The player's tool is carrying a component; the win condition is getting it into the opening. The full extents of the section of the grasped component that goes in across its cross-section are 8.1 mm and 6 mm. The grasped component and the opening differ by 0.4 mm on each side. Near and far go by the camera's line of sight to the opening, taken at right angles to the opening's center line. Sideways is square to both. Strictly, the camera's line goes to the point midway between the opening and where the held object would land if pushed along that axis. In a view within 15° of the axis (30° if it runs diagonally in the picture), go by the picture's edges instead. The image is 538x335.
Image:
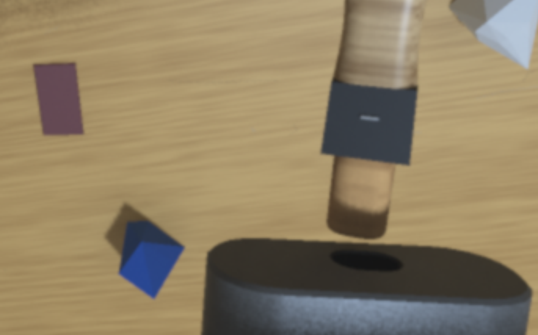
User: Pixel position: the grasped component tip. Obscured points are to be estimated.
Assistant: (355, 228)
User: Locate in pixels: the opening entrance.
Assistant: (366, 260)
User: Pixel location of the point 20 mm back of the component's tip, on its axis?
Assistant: (372, 94)
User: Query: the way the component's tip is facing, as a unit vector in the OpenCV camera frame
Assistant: [-0.01, 0.95, 0.33]
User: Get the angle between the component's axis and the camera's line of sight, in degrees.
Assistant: 64°
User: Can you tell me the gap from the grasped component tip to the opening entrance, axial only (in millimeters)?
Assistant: 2.4 mm
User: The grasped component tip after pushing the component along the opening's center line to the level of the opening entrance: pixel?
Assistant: (353, 244)
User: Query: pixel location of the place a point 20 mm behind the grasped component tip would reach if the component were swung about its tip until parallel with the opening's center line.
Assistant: (370, 89)
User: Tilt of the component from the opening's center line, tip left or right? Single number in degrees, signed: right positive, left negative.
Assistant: -1
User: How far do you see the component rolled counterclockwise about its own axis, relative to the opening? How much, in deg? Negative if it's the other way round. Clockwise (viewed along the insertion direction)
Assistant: -19
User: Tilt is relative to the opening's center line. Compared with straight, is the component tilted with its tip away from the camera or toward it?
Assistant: It's tilted with its tip away from the camera.
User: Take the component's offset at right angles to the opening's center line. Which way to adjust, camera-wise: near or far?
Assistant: Near.
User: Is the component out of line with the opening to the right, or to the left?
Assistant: left
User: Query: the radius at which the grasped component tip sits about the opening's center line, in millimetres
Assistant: 5.8 mm
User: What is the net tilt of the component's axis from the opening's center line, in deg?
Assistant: 8°
